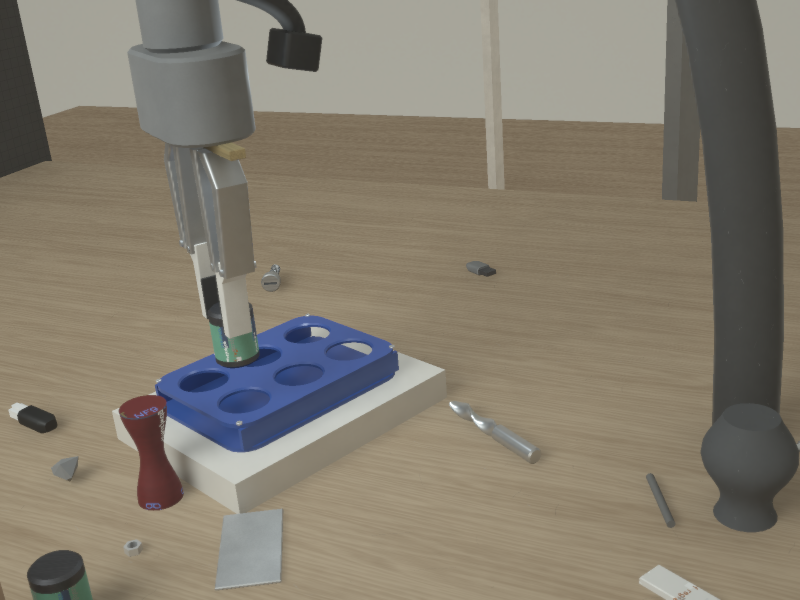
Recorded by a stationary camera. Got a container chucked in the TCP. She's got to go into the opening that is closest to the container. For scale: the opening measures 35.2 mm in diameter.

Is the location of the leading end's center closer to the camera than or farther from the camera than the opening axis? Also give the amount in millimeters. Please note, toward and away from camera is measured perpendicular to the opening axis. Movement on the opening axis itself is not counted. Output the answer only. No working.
closer, 0.7 mm

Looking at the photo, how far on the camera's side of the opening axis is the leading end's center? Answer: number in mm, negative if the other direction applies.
0.7

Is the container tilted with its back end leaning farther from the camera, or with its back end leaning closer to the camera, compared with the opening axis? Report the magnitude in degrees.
0°

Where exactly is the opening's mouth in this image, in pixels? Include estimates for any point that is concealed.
(244,399)

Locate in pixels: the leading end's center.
(238,359)

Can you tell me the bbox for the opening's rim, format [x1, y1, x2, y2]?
[218, 387, 269, 412]

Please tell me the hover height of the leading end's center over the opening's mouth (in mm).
31.3 mm

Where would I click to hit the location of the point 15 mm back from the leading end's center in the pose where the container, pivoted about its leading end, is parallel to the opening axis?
(235,339)

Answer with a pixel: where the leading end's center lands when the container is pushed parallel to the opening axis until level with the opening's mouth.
(244,400)
